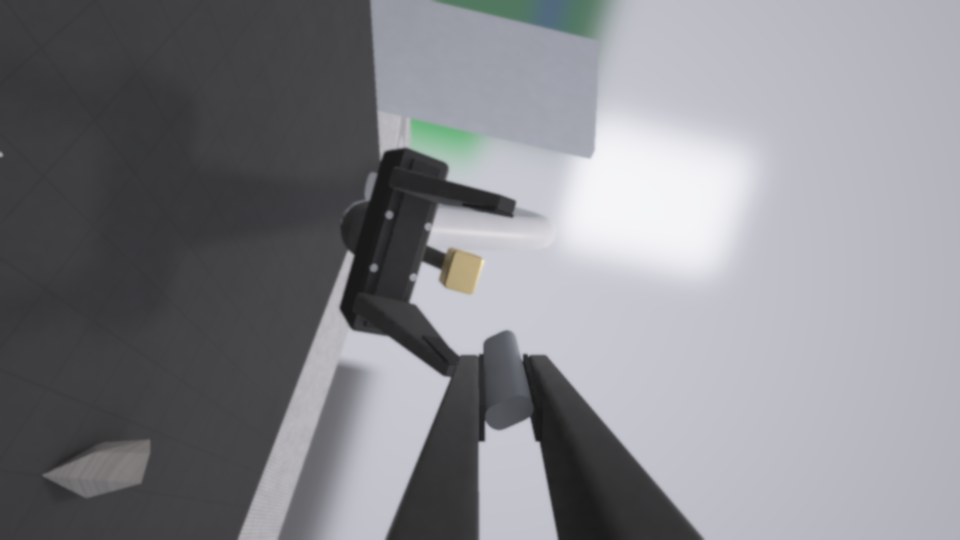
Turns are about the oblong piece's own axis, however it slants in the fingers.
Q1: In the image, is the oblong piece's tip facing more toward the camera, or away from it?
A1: Away
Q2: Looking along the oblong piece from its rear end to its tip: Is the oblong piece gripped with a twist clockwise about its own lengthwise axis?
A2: No
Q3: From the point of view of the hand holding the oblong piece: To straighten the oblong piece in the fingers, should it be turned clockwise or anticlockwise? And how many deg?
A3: Clockwise, 26 deg
